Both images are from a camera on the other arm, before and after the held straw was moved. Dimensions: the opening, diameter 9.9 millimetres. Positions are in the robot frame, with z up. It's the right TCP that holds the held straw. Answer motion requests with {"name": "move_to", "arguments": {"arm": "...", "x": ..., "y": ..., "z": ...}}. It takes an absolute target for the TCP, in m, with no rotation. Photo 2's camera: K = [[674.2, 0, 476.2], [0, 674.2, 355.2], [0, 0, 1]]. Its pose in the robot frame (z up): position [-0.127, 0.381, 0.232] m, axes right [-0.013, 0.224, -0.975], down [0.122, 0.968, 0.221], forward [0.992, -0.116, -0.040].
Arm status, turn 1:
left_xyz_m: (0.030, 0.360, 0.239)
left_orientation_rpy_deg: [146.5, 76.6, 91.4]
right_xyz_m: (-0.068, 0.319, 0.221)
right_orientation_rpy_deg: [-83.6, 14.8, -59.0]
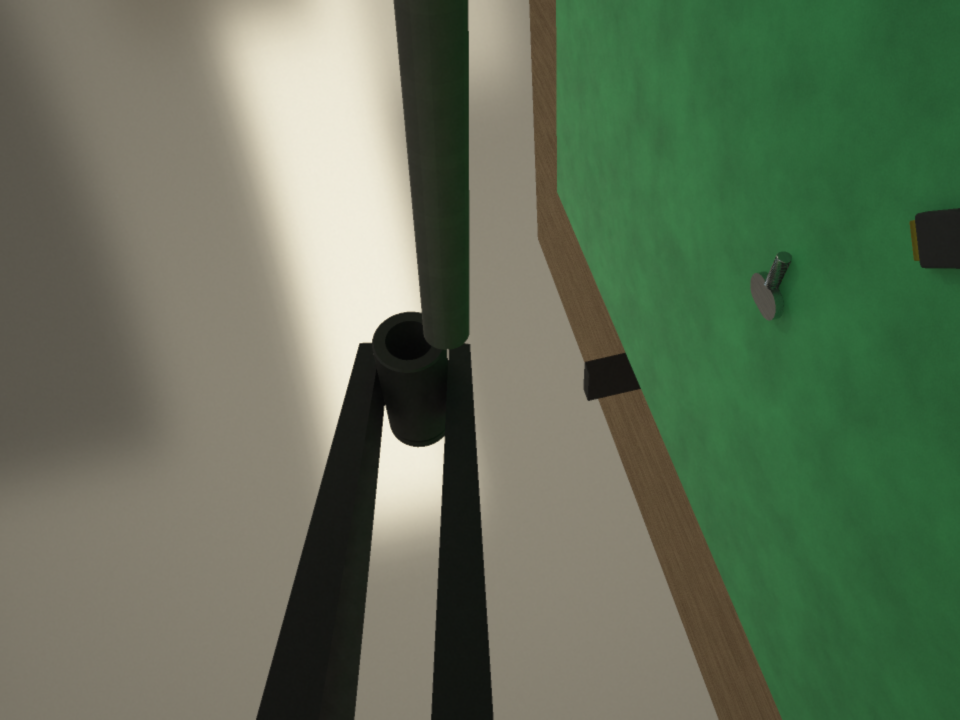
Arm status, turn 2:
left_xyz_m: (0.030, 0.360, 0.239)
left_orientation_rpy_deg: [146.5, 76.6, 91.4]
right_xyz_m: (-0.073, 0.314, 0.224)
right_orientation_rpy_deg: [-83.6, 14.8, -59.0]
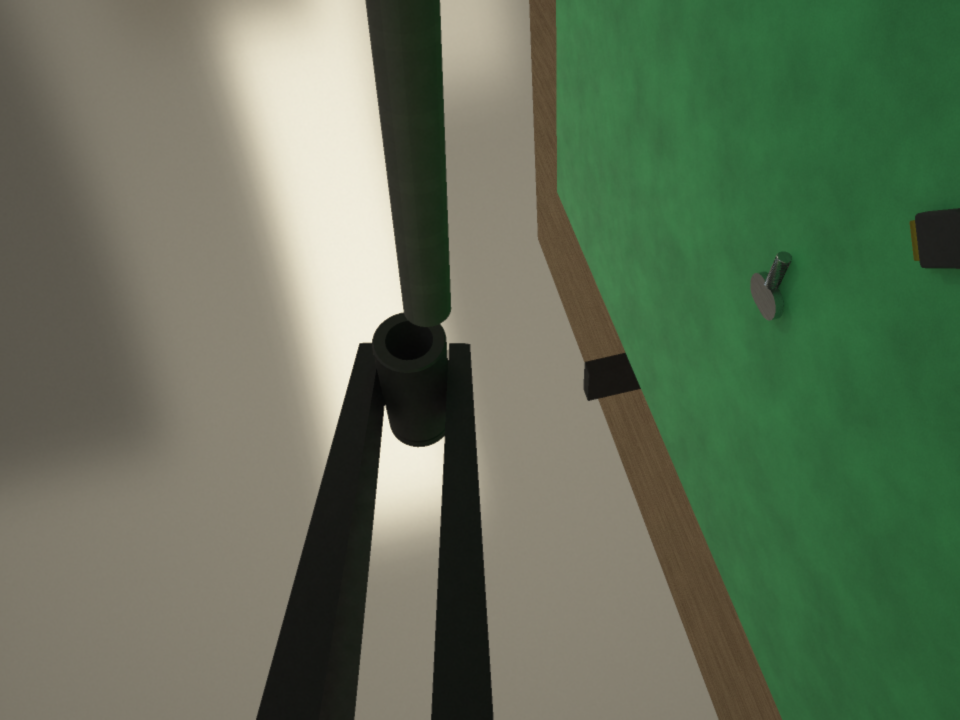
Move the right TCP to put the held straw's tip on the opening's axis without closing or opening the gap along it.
{"name": "move_to", "arguments": {"arm": "right", "x": -0.073, "y": 0.312, "z": 0.228}}
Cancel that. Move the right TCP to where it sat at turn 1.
{"name": "move_to", "arguments": {"arm": "right", "x": -0.068, "y": 0.319, "z": 0.221}}
